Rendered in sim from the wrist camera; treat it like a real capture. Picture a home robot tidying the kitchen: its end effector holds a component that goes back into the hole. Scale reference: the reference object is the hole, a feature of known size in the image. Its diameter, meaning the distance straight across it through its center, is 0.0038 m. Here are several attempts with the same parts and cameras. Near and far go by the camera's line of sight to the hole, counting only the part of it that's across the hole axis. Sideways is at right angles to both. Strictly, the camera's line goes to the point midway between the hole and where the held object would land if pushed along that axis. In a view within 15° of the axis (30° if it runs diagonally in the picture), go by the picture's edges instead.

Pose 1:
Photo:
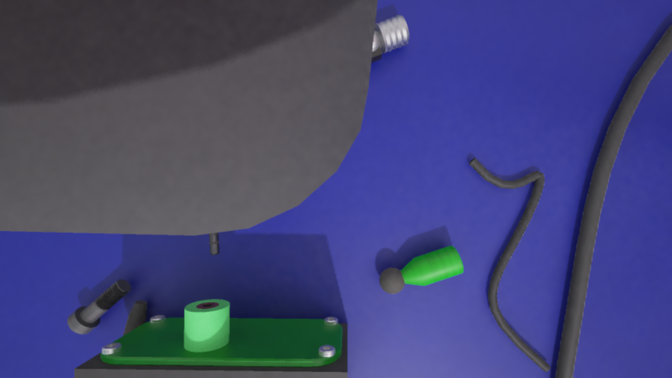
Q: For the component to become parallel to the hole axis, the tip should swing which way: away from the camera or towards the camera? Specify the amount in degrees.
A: Away, 2 degrees
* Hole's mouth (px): [207, 305]

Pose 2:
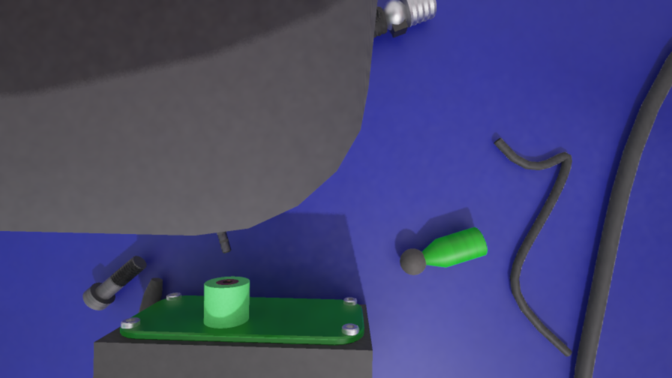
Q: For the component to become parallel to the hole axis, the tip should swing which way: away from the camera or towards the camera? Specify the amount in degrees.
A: Away, 7 degrees
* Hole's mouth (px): [227, 282]

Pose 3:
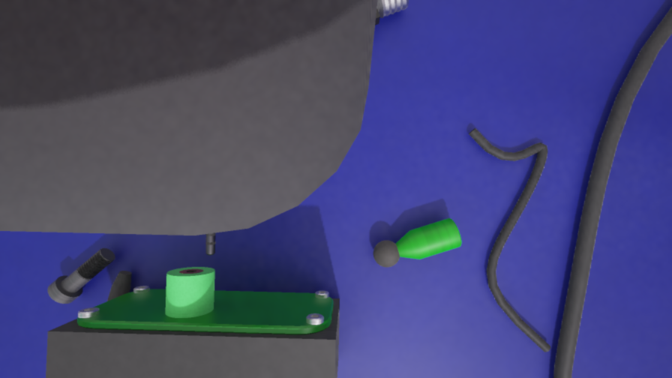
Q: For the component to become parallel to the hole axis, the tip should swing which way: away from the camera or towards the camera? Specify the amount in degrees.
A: Towards, 4 degrees
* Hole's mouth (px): [191, 271]

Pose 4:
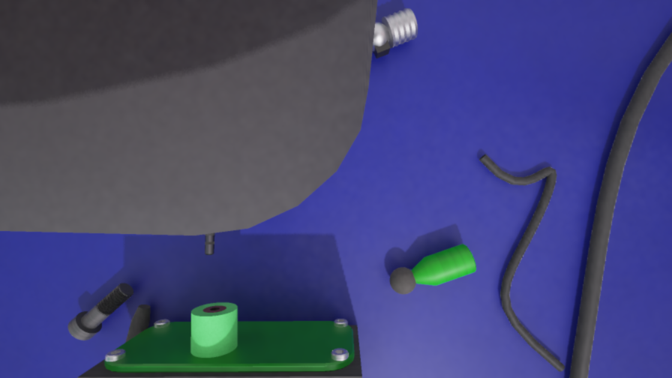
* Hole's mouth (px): [214, 309]

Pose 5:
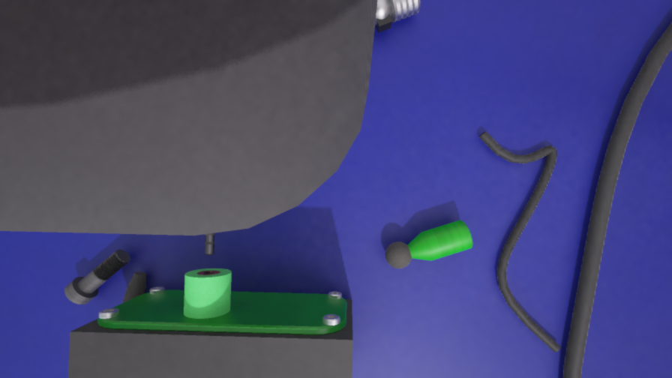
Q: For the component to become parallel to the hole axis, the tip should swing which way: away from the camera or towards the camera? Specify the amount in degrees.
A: 0 degrees
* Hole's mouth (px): [208, 272]

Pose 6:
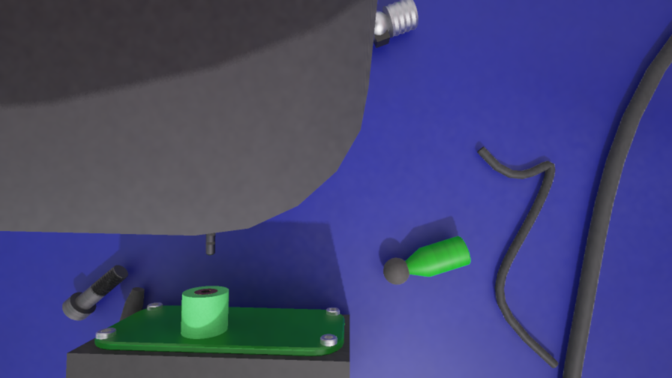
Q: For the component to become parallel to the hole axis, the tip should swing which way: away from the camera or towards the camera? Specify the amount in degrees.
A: Towards, 2 degrees
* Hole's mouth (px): [206, 291]

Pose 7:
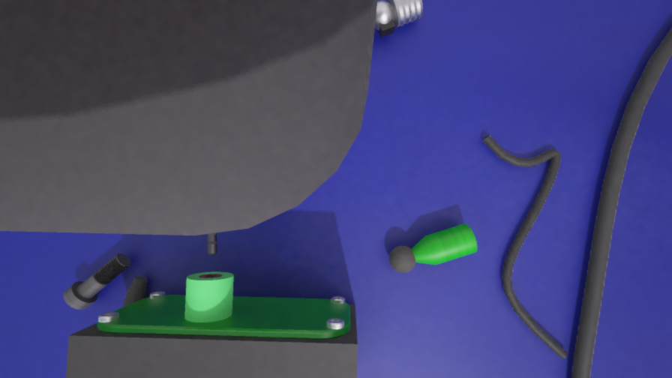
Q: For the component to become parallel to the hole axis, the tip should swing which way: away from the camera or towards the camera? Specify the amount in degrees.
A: Away, 1 degree
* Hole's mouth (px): [210, 276]

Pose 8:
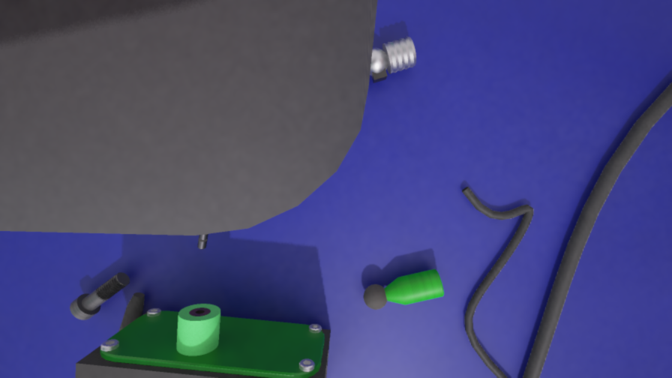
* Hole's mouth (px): [200, 311]
